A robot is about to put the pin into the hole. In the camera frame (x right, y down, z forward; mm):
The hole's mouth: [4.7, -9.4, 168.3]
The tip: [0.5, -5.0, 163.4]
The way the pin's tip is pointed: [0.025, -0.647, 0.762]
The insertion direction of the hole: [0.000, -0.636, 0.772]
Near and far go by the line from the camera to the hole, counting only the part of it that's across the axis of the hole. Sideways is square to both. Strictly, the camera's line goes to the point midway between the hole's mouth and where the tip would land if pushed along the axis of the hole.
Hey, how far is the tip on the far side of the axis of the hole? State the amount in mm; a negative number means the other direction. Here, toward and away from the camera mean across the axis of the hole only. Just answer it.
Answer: +0.2

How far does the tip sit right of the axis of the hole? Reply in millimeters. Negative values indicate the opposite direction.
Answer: -4.3

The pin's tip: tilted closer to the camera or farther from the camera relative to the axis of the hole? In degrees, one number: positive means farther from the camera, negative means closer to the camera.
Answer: -0.8

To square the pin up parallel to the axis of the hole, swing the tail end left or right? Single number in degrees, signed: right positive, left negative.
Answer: +1.5
